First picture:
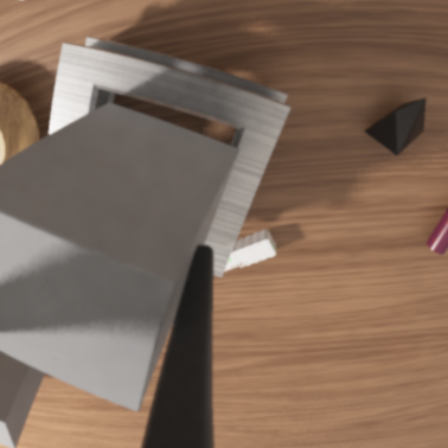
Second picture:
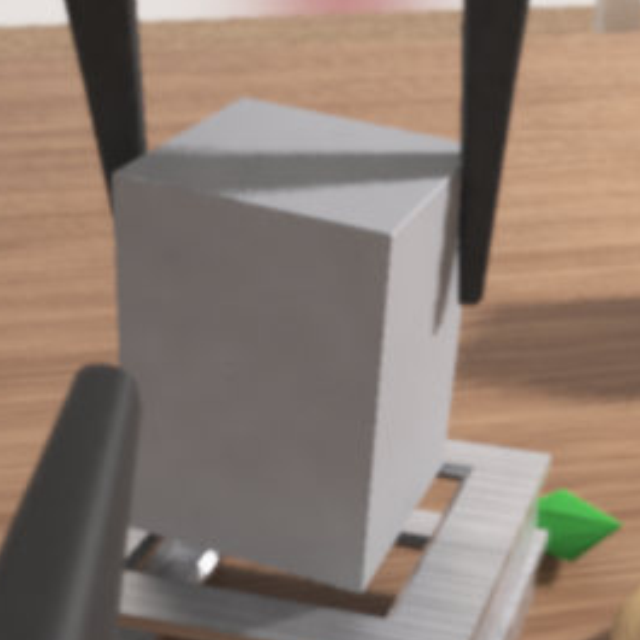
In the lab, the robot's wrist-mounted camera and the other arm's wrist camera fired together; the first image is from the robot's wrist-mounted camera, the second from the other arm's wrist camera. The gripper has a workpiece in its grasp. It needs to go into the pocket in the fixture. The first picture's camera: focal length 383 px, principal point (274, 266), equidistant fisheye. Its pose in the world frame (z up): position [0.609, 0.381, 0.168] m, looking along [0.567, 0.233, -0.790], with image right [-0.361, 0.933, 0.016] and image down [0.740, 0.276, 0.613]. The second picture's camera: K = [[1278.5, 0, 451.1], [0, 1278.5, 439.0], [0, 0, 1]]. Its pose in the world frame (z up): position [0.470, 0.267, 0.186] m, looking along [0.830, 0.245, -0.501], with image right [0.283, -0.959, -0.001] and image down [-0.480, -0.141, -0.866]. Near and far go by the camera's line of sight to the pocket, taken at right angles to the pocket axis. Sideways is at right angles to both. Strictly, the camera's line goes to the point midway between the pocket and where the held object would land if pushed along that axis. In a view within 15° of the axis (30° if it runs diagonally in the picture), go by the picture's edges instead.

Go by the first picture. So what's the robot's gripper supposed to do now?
Swing the workpiece's back end 6° to the right, pivoting on its leading end. Shift the workpiece 4.3 mm to the left and 1.2 mm toward the viewer. Then guide it straight in.

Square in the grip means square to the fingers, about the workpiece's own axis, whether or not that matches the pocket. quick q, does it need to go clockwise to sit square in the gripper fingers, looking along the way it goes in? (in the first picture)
no

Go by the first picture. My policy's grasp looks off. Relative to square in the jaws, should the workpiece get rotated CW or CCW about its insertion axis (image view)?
CCW

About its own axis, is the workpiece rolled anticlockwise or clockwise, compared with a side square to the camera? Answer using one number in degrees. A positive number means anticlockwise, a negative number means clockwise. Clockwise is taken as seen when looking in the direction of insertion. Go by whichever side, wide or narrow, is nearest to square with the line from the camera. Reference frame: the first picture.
23

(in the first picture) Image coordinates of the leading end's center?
(155, 185)

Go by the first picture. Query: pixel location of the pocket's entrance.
(149, 173)

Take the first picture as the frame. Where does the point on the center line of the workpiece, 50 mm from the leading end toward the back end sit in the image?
(94, 261)

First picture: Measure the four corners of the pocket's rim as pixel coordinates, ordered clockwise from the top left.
(97, 89), (238, 130), (198, 247), (79, 212)

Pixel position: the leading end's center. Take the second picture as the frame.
(293, 494)

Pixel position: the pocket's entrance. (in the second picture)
(306, 514)

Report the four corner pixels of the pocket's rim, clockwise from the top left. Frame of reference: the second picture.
(242, 435), (463, 469), (385, 612), (129, 565)

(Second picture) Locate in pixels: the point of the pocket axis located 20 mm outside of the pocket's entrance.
(300, 431)

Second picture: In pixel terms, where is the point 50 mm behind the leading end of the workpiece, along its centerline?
(303, 278)

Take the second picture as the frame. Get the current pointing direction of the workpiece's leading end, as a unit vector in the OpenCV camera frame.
[-0.10, 0.85, 0.52]

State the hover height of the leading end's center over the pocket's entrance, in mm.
2.9 mm

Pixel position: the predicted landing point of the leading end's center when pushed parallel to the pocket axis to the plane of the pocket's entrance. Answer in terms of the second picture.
(294, 505)

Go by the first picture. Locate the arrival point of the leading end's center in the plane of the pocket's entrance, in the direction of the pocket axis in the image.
(157, 181)
